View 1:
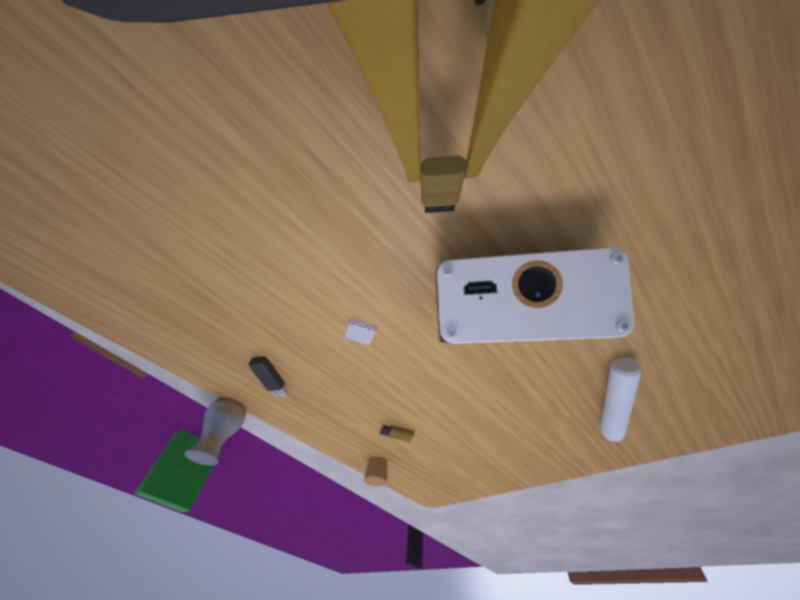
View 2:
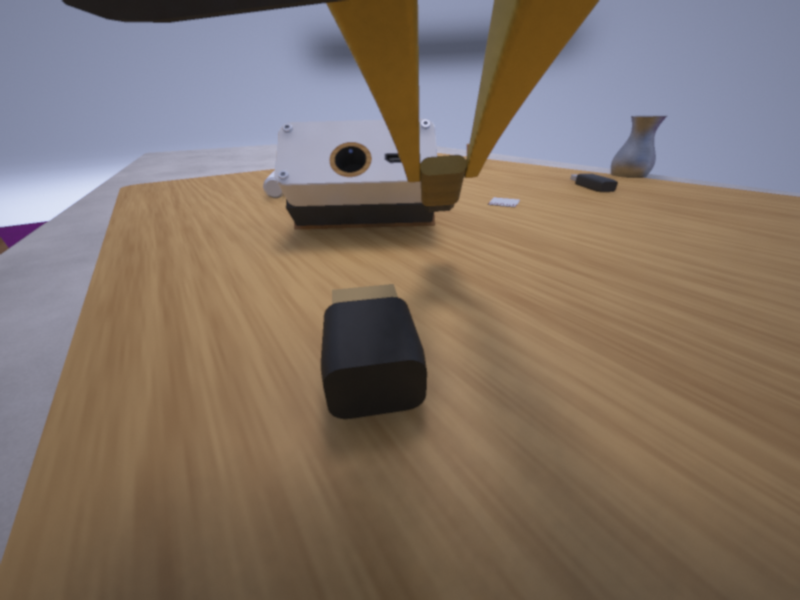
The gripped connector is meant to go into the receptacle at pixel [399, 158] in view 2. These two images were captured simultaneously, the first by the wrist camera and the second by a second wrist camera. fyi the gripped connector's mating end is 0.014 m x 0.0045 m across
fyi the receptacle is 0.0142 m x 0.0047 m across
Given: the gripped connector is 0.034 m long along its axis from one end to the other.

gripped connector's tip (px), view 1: (439, 208)
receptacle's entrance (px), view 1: (480, 287)
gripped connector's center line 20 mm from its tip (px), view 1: (441, 185)
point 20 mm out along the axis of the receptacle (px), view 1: (484, 282)
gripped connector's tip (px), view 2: (439, 207)
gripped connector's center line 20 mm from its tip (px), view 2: (441, 184)
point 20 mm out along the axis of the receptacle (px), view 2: (399, 127)
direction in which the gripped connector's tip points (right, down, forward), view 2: [0.09, 0.16, 0.98]
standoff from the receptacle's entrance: 10.5 mm
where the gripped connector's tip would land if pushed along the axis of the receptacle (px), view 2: (436, 219)
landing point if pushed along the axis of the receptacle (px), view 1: (439, 215)

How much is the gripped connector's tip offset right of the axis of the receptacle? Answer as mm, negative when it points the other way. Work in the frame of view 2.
22.3

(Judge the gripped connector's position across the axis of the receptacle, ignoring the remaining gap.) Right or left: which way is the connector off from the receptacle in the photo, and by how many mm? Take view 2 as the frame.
Right, 22.3 mm

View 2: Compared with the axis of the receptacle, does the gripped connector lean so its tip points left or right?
right

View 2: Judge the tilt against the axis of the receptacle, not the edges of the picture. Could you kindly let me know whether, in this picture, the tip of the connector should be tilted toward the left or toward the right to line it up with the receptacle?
The tip should be tilted toward the left.

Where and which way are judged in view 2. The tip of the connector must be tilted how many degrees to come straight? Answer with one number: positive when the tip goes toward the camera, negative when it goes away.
+7°

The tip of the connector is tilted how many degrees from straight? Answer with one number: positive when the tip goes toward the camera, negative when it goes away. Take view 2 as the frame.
-7°

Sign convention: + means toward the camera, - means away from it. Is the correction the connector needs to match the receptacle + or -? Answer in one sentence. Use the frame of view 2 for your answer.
The correction is -.

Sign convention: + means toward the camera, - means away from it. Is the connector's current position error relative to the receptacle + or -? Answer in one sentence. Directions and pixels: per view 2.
The error is +.
